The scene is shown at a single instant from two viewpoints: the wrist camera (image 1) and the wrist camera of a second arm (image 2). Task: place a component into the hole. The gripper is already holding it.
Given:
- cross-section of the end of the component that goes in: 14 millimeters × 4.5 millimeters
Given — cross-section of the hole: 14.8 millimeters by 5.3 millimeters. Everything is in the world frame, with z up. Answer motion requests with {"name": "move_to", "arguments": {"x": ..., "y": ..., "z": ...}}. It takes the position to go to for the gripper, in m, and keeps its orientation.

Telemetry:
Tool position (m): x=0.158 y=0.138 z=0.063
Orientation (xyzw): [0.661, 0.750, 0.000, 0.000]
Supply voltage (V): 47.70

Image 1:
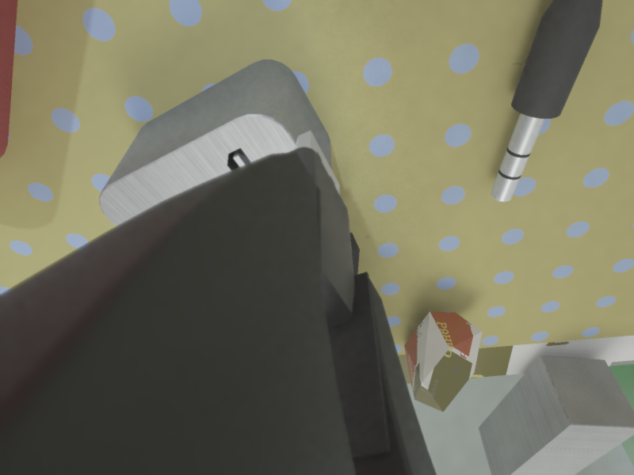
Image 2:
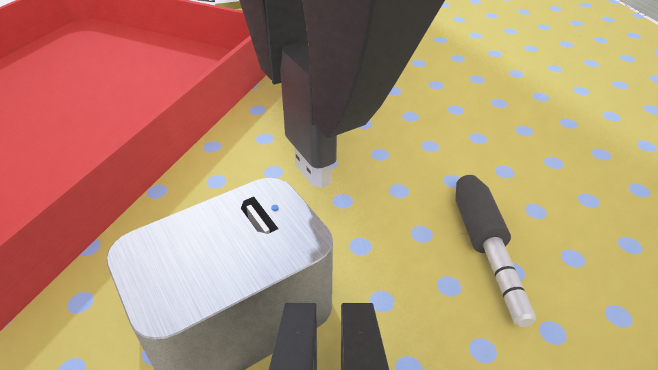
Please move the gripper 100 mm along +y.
{"name": "move_to", "arguments": {"x": 0.158, "y": 0.238, "z": 0.063}}

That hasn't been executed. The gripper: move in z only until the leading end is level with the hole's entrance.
{"name": "move_to", "arguments": {"x": 0.158, "y": 0.138, "z": 0.056}}

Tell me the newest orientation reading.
[0.661, 0.750, 0.000, 0.000]
